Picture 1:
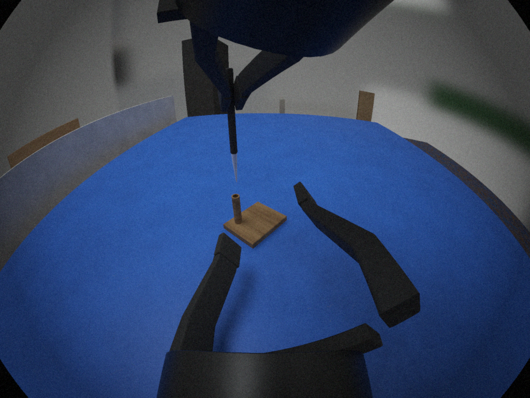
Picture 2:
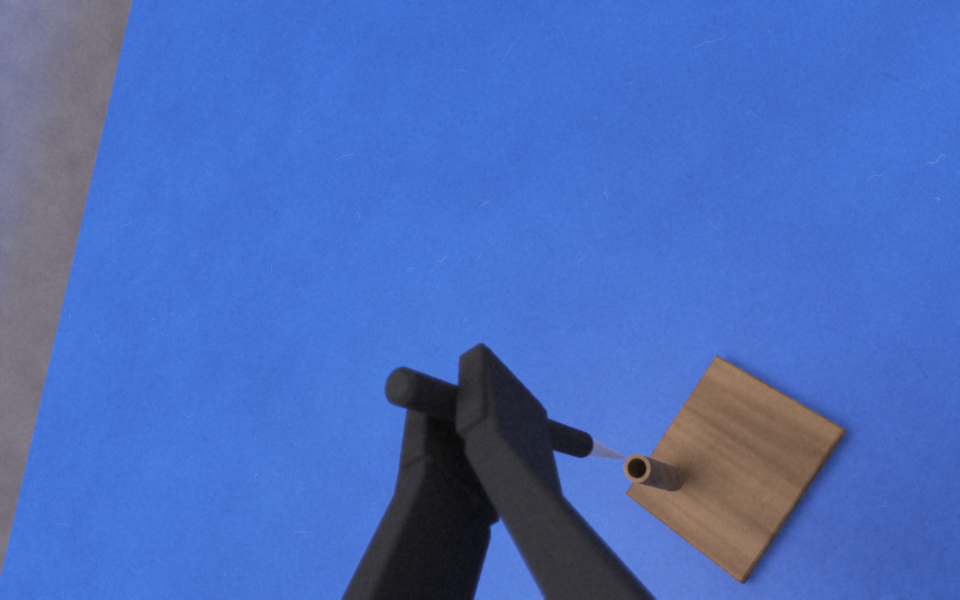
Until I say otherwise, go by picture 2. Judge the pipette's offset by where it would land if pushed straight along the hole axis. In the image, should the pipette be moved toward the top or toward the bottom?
Bottom
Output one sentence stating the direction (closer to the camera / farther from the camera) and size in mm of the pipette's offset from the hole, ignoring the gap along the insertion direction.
The pipette is 2.1 mm closer to the camera.
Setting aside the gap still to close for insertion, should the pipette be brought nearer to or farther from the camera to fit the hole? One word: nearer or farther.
farther
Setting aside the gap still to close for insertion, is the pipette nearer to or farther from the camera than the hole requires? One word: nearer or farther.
nearer
